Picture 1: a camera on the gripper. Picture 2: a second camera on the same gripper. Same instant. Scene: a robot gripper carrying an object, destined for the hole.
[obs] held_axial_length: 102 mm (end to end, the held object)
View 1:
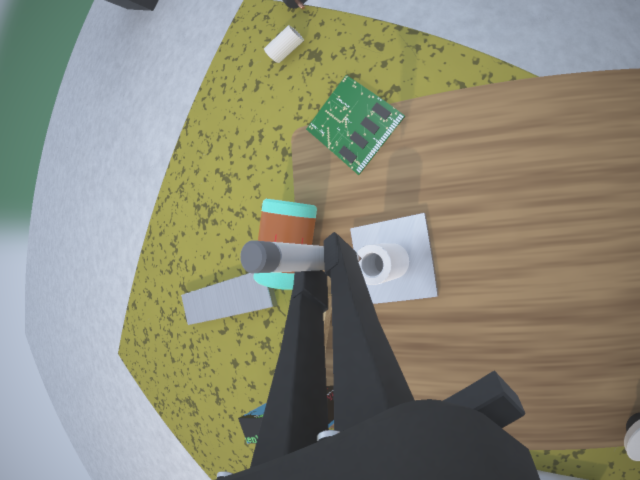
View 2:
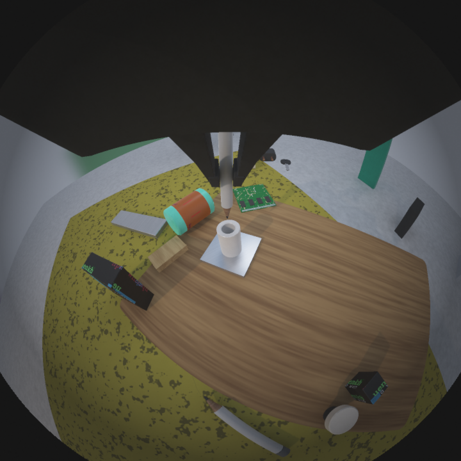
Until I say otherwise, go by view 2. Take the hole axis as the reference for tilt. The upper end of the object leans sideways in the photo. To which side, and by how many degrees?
Right, 5°

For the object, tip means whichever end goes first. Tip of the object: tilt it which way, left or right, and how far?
5° to the right

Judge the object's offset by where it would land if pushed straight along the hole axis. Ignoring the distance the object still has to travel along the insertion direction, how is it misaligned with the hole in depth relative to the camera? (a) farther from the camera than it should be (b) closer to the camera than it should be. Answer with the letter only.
a
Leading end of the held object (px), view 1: (360, 258)
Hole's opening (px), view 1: (371, 264)
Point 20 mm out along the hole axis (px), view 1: (357, 267)
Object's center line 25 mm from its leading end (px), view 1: (344, 258)
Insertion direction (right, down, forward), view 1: [0.52, -0.01, 0.85]
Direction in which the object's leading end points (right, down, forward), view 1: [0.46, 0.04, 0.89]
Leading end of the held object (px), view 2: (227, 218)
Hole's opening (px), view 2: (228, 227)
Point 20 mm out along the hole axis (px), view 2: (226, 213)
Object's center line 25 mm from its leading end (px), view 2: (226, 199)
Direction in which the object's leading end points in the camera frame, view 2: [0.00, 0.67, 0.74]
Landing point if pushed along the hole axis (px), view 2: (228, 224)
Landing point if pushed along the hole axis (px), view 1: (367, 257)
